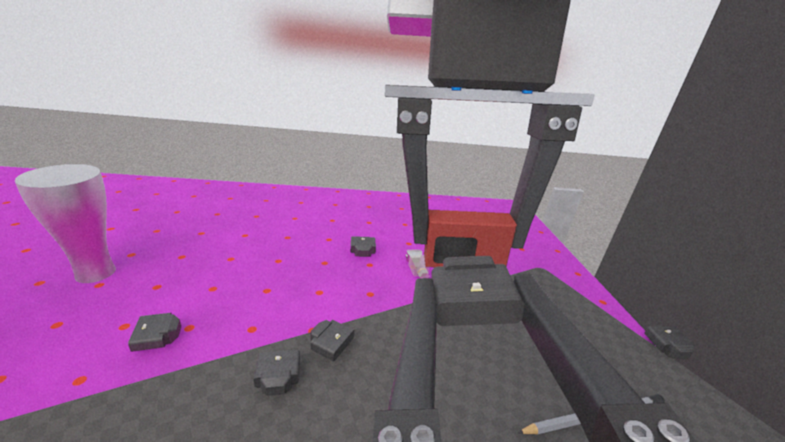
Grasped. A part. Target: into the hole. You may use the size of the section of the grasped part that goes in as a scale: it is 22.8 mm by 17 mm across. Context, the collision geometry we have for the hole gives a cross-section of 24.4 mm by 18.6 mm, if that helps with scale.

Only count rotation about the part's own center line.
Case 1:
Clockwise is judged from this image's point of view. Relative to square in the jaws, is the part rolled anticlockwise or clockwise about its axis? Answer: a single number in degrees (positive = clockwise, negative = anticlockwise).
0
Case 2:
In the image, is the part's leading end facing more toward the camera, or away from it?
Away
